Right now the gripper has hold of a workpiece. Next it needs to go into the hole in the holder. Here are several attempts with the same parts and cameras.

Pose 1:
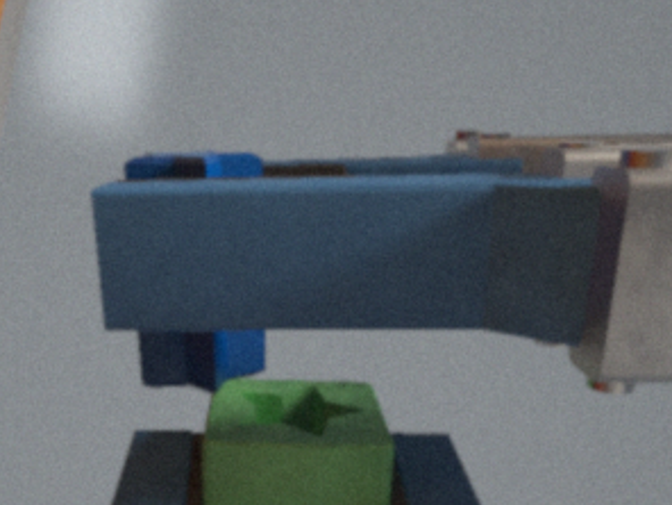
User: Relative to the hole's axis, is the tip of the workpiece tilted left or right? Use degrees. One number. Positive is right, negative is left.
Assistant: 2.2
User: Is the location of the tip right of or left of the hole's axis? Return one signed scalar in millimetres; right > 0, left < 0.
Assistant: -14
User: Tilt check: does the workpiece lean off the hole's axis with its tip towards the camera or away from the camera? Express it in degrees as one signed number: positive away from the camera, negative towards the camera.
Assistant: 0.2
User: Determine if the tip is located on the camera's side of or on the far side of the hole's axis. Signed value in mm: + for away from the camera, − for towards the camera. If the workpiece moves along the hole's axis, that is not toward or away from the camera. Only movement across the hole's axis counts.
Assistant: 0
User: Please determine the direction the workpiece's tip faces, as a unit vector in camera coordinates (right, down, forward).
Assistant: [0.02, 0.94, 0.35]

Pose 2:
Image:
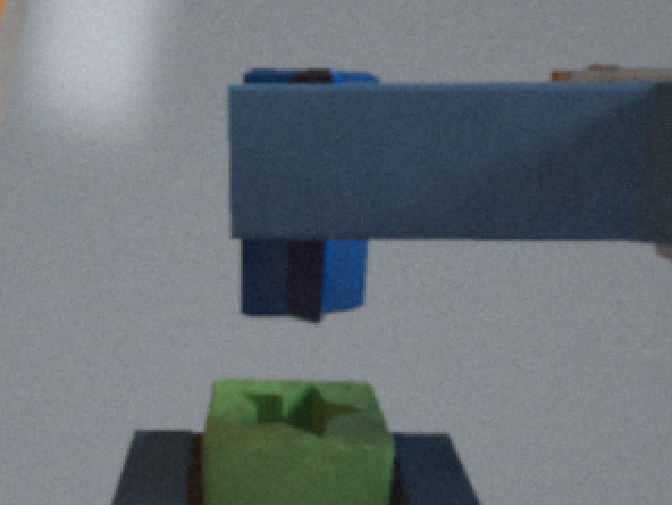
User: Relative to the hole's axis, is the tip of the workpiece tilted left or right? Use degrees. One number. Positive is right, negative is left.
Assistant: 0.0
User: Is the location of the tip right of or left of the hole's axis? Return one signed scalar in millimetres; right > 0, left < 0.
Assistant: 0
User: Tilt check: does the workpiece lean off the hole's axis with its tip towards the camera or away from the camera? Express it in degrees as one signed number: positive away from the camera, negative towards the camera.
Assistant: 0.0
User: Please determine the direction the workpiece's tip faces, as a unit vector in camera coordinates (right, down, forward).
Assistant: [-0.02, 0.94, 0.35]

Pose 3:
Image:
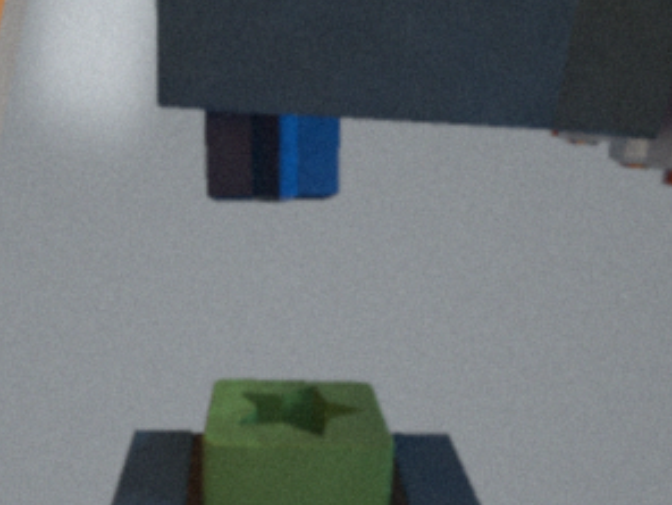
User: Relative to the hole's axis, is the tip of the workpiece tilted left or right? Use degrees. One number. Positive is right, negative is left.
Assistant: 1.9
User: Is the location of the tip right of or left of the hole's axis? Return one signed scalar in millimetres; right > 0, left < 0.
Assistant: -5
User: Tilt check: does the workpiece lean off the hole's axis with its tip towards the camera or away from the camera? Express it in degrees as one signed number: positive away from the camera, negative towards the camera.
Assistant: -2.9
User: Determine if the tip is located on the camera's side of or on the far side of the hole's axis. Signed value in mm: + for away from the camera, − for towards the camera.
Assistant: 4
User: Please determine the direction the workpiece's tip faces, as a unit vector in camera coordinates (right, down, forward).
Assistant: [0.01, 0.95, 0.30]

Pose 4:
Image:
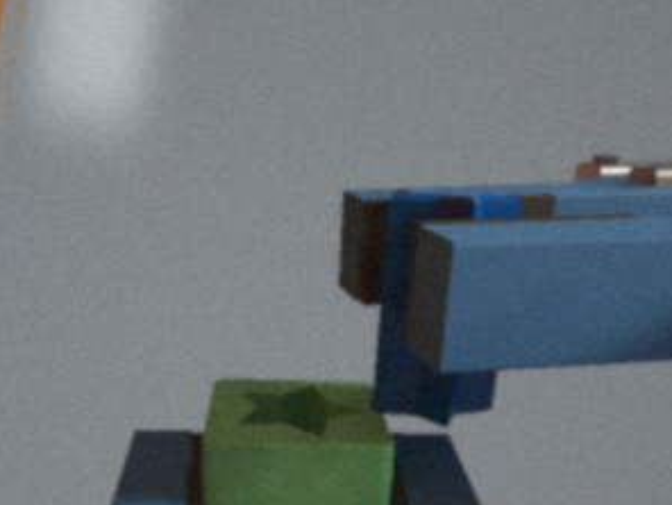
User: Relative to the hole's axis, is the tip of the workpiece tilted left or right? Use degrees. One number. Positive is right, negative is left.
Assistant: -0.4
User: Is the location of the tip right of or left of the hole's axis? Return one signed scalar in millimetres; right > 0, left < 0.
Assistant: 19
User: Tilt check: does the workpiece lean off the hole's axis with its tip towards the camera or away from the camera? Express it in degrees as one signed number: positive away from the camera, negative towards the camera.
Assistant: -2.5
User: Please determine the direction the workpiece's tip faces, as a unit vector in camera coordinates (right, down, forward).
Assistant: [-0.03, 0.95, 0.31]
